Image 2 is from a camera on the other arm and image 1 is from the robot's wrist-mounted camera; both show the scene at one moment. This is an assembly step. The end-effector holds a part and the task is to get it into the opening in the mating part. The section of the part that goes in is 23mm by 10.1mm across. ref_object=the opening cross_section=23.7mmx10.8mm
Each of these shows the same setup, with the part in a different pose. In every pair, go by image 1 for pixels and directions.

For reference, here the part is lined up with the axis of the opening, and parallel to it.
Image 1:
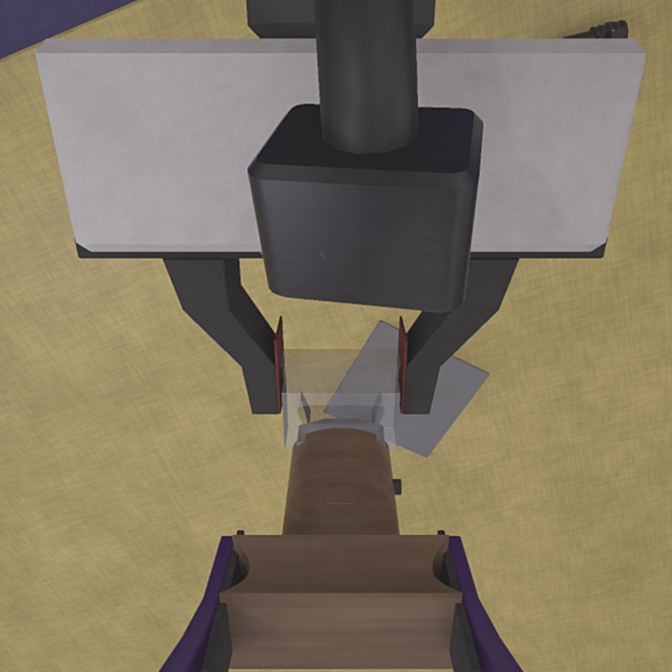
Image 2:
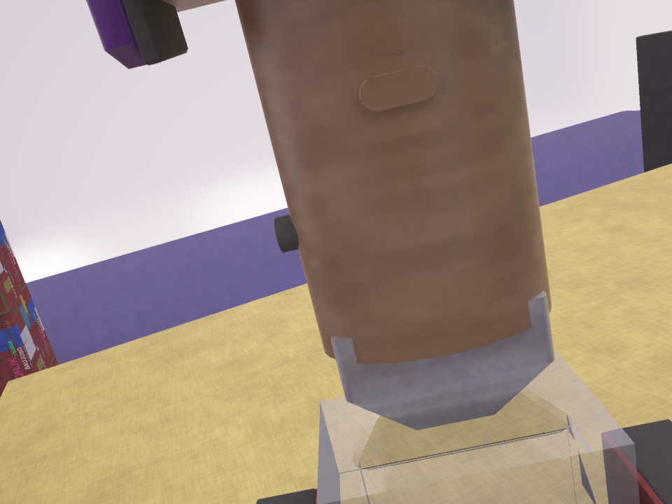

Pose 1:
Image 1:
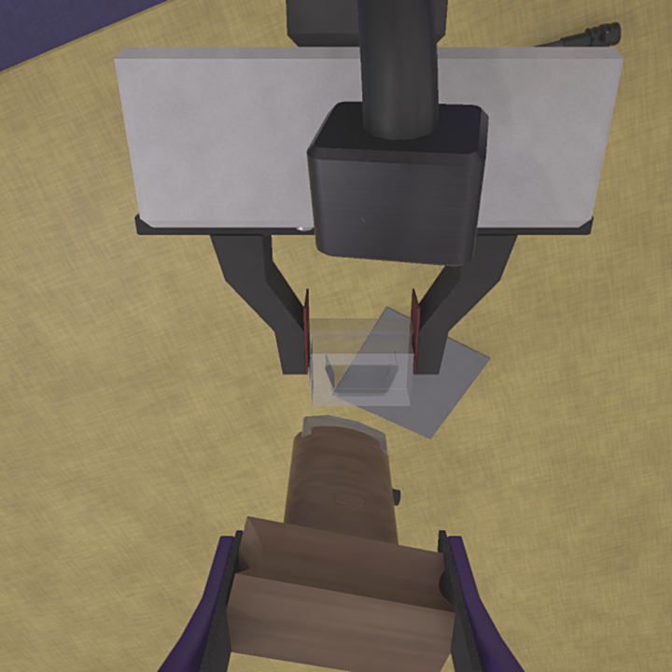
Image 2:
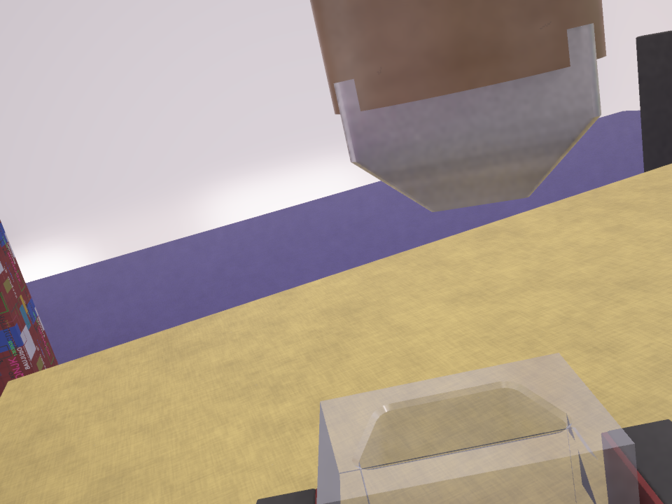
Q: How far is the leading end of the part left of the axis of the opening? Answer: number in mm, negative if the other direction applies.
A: 6.6
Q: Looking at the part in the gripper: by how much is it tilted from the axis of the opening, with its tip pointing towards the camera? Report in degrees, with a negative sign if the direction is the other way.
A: 0
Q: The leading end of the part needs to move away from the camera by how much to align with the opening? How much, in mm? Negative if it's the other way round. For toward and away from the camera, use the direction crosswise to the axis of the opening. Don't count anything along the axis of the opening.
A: 1.7
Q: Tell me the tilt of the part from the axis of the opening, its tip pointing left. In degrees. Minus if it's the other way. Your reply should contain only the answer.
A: 0
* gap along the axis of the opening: 26.0 mm

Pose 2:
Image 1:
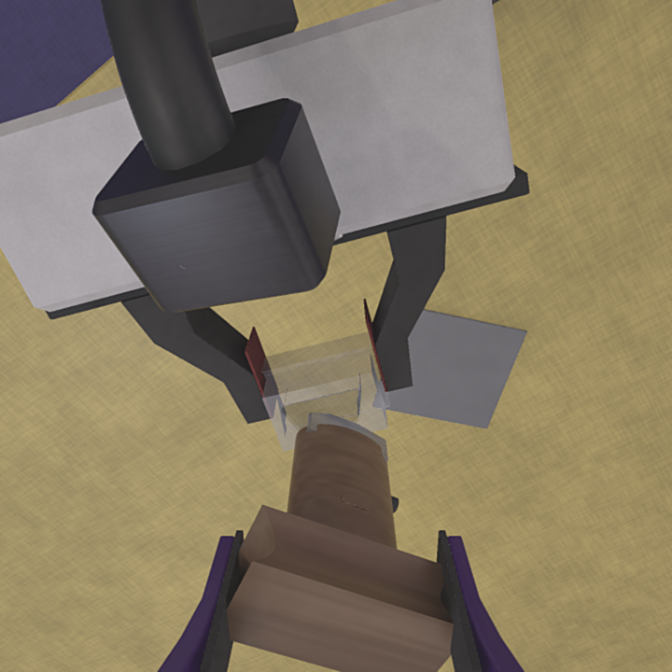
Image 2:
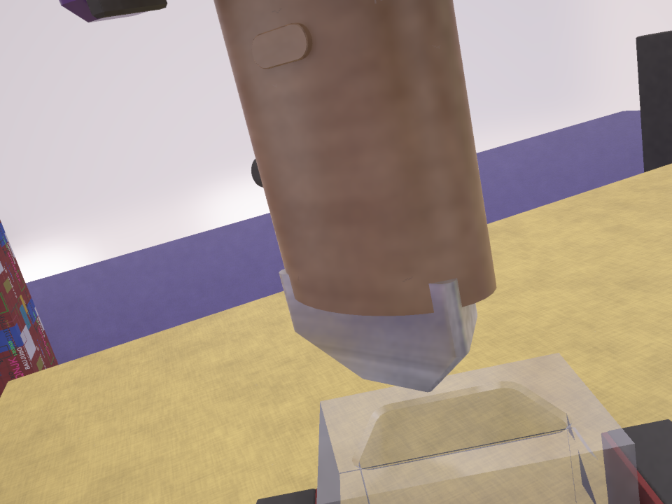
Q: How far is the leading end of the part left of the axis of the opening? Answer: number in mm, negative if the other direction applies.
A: -4.6
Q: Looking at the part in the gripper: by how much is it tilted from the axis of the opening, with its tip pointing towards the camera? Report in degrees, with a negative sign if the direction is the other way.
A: 0
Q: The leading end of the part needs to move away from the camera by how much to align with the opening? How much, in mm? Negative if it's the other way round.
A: 0.9
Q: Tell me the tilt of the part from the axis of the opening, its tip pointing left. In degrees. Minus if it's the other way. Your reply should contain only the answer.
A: 0
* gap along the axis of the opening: 6.7 mm

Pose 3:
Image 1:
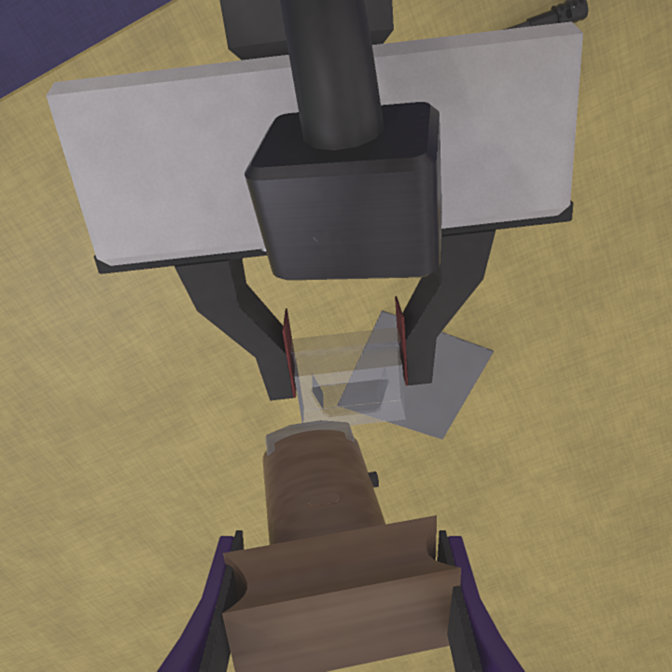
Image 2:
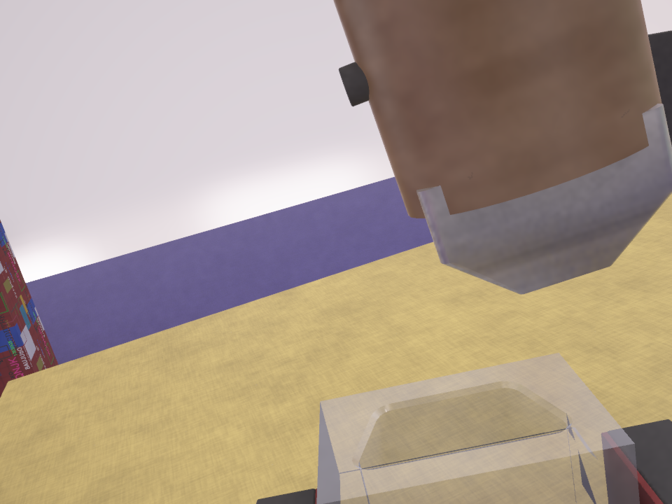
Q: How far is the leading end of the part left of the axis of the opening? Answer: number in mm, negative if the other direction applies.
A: 13.7
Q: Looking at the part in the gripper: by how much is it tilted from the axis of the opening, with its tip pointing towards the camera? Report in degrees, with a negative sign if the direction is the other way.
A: -1
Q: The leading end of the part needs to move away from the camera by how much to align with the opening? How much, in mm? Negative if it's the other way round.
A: 1.2
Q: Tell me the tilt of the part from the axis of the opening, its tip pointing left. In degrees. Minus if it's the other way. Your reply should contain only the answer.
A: 8
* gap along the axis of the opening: 16.5 mm

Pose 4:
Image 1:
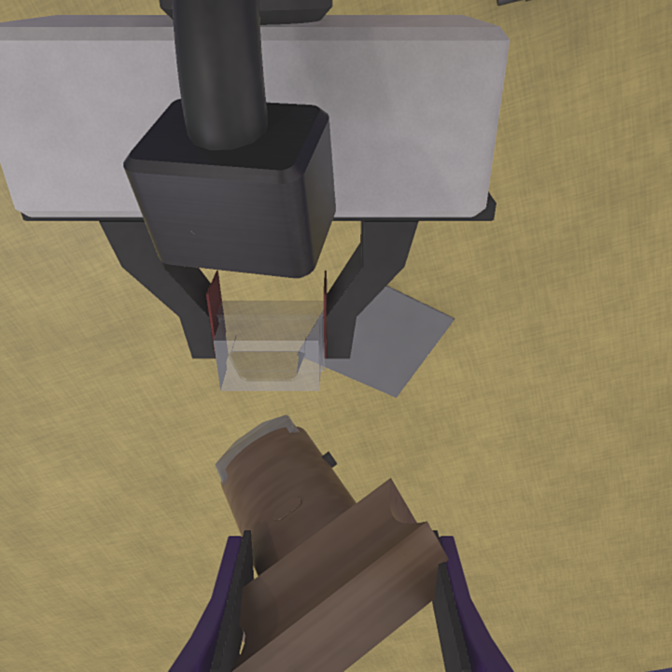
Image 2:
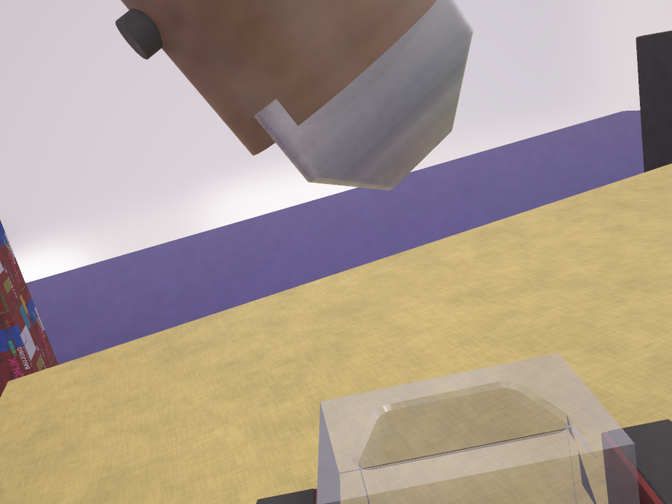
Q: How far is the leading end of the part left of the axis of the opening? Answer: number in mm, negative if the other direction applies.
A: 0.7
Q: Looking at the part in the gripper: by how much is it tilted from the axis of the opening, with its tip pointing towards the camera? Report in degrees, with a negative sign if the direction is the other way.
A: -13
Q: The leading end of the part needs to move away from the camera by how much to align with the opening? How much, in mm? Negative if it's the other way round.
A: -1.9
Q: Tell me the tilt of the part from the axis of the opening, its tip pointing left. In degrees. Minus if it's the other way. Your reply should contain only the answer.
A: 23
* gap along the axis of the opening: 31.1 mm

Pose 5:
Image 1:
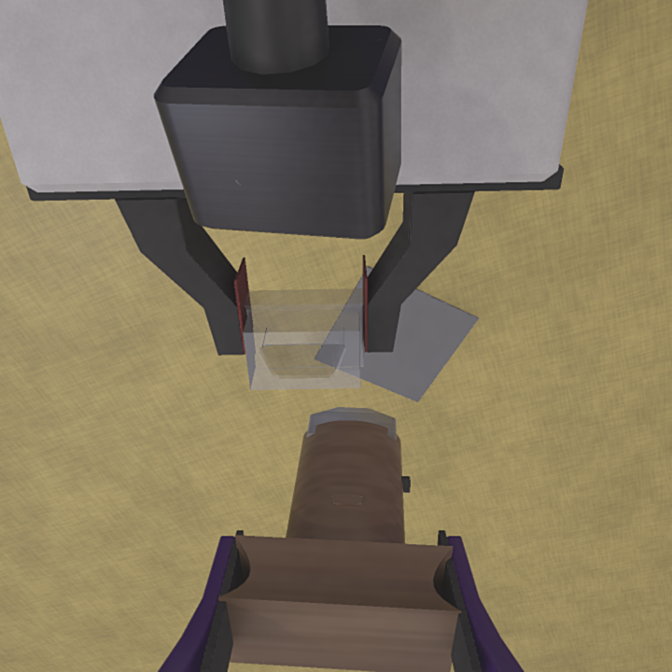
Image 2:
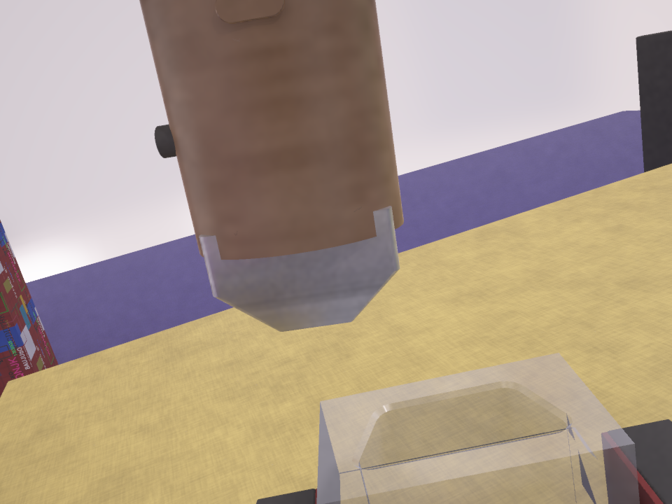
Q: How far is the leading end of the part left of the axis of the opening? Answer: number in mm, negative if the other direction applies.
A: -14.7
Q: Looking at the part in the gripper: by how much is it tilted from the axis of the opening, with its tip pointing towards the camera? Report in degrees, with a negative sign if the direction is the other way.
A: 0
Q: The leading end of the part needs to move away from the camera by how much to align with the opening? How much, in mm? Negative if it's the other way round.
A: -9.0
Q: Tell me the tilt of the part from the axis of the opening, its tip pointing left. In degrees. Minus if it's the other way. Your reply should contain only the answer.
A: -4
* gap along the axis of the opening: 11.9 mm
